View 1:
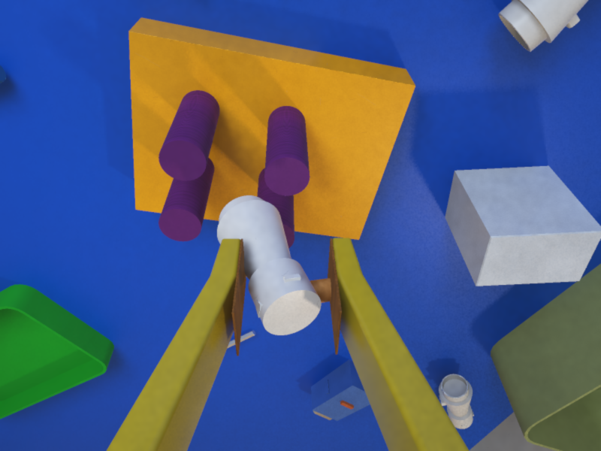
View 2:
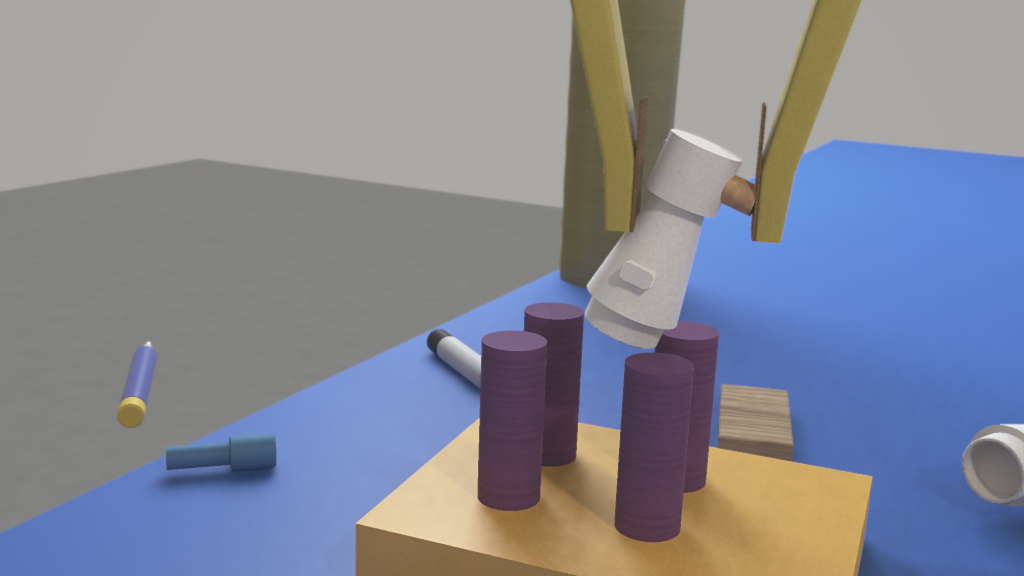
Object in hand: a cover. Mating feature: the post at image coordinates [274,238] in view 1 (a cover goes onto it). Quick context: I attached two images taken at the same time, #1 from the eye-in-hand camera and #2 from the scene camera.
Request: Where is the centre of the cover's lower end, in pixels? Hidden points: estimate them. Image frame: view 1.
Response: (244, 217)

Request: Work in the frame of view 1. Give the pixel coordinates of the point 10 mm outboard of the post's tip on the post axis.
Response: (273, 251)

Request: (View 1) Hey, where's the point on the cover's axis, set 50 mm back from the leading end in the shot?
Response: (281, 290)

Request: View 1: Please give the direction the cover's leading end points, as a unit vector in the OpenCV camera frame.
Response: [-0.37, -0.58, 0.73]

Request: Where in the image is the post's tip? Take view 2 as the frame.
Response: (659, 363)

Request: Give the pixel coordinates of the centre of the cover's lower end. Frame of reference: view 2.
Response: (620, 329)

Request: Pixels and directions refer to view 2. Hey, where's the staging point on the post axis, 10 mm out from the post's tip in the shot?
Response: (661, 331)

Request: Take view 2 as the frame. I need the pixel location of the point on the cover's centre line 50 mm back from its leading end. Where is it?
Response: (689, 182)

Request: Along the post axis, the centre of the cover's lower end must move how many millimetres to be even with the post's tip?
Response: 4.3 mm

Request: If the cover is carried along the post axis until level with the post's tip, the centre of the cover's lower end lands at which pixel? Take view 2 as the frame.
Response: (619, 342)

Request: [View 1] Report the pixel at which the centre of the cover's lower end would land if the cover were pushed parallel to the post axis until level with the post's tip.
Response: (244, 211)

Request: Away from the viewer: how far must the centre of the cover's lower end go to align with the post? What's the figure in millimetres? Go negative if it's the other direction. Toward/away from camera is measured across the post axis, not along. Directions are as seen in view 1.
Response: 15.1

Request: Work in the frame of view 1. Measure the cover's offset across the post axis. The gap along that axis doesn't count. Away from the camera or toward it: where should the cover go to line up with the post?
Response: Away from it

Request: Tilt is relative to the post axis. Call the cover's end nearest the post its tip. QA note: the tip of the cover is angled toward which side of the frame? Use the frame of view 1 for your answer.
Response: Left

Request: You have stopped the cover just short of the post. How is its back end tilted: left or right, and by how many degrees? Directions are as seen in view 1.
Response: Right, 20°

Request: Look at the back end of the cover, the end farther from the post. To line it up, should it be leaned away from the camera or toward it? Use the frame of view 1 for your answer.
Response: Away

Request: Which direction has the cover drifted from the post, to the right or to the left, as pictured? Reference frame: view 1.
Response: It has drifted to the left.
